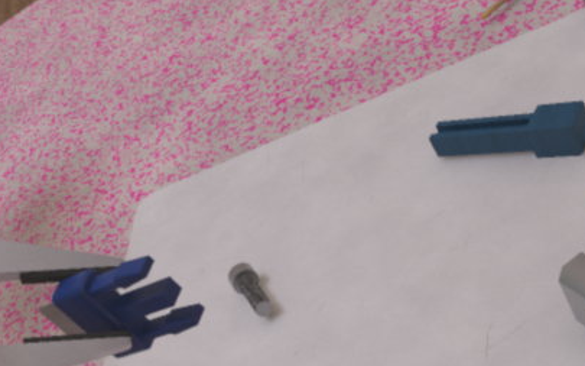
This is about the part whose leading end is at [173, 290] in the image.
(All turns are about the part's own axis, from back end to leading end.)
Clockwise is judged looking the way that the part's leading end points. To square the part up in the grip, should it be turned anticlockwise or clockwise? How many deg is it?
31° clockwise
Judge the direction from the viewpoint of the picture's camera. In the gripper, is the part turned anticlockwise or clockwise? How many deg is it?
31° clockwise
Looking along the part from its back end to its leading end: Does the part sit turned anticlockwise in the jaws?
Yes
